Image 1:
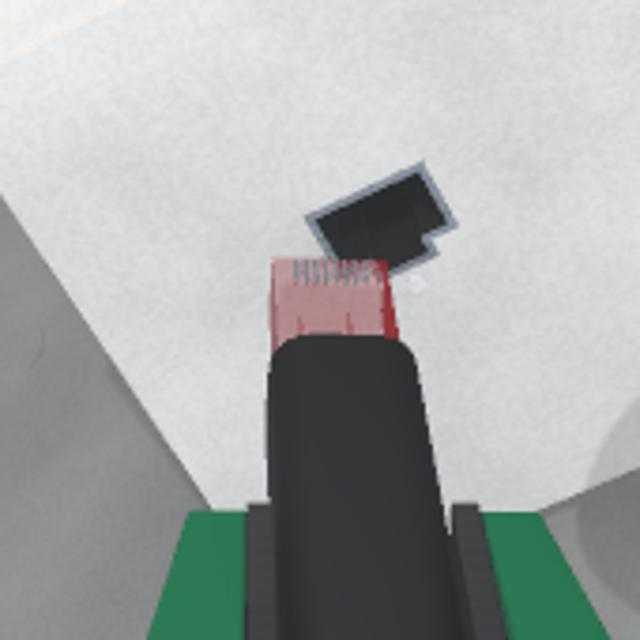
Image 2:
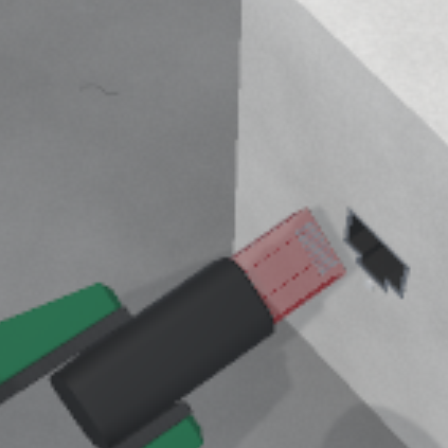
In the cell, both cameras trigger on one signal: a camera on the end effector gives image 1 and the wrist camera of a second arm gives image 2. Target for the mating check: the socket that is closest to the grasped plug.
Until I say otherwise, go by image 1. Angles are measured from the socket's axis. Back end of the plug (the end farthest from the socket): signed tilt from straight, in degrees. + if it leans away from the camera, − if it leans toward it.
5°
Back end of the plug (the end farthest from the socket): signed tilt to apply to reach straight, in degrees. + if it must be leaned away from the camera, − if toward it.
-5°
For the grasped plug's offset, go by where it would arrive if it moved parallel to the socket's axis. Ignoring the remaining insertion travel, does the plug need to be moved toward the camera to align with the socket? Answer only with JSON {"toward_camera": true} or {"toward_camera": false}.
{"toward_camera": true}
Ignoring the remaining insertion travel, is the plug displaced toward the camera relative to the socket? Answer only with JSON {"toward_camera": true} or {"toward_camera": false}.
{"toward_camera": false}
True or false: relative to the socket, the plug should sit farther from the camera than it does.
False
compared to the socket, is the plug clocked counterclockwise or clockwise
clockwise
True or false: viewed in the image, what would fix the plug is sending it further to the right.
True
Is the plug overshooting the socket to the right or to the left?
left
